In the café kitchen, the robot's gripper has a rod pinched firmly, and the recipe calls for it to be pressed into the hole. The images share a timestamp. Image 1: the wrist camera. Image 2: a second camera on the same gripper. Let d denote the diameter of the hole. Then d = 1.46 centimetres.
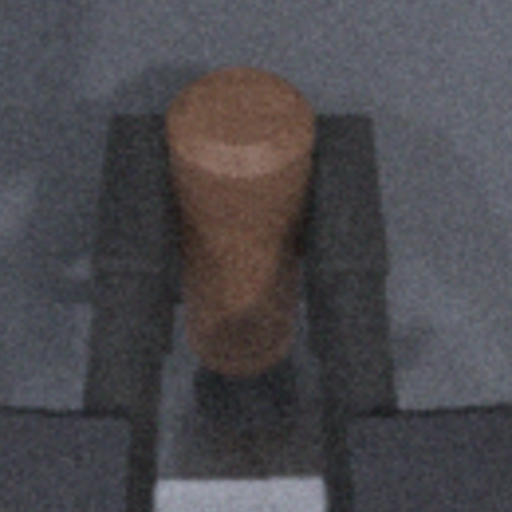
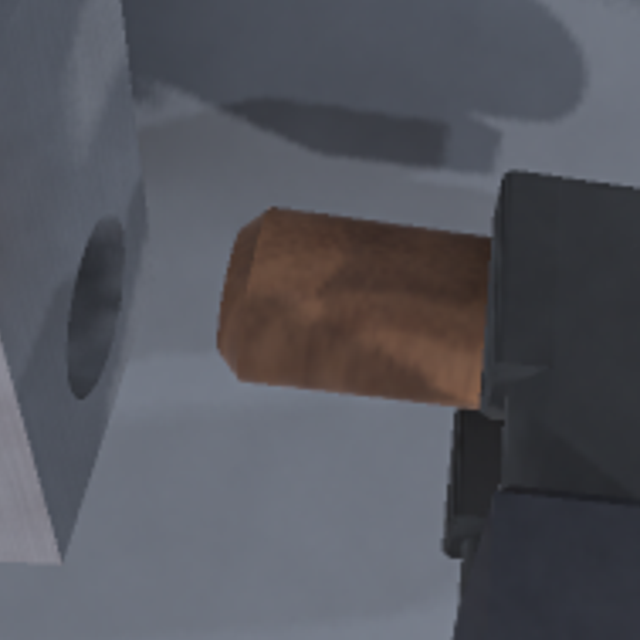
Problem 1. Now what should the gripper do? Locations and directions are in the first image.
Tilt the rod's rear end 2° left, pivoting on its tip. Shift the rod 2.1 mm closer to the camera. Then guide it straight in.

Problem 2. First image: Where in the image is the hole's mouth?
(246, 383)

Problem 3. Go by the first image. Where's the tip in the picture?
(240, 335)

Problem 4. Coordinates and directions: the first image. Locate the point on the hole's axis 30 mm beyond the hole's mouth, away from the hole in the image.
(236, 262)

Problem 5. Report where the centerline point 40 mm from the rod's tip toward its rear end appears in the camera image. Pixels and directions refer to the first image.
(240, 136)

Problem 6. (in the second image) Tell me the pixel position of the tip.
(231, 289)

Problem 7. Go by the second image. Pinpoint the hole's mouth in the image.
(97, 303)

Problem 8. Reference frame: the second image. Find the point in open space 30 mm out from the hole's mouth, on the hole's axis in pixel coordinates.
(477, 335)

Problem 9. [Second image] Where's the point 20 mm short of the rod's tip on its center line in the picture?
(476, 321)

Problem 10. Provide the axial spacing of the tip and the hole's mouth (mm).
9.9 mm

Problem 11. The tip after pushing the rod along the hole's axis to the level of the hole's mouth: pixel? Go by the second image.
(104, 279)

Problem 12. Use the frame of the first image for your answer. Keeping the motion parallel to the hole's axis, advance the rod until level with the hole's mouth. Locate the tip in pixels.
(243, 370)
